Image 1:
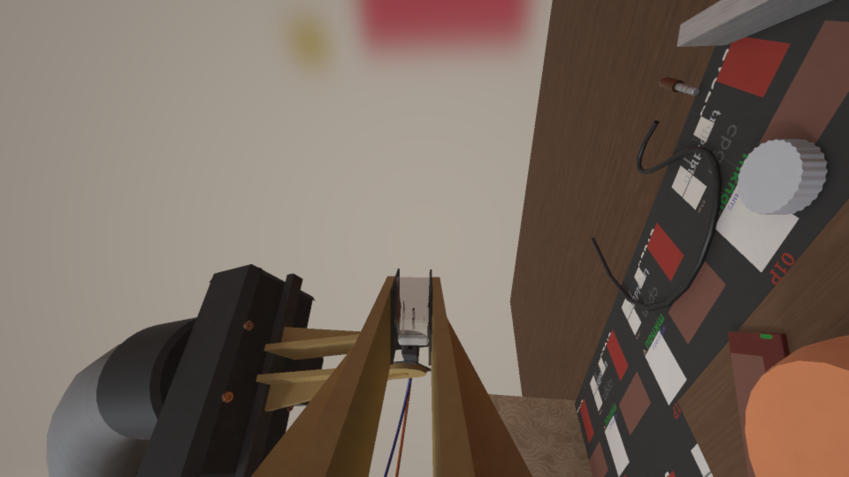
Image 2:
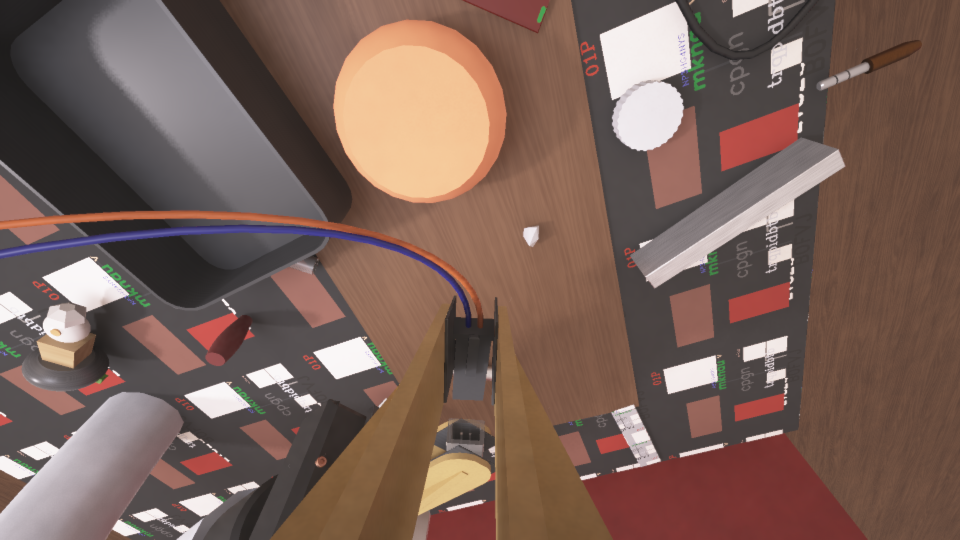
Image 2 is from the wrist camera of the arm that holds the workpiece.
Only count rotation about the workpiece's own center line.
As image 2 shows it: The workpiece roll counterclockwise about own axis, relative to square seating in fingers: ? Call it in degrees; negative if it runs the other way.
3

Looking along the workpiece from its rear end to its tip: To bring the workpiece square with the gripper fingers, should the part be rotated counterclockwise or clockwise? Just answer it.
Clockwise

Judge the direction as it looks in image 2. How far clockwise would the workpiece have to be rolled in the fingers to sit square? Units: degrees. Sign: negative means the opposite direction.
3
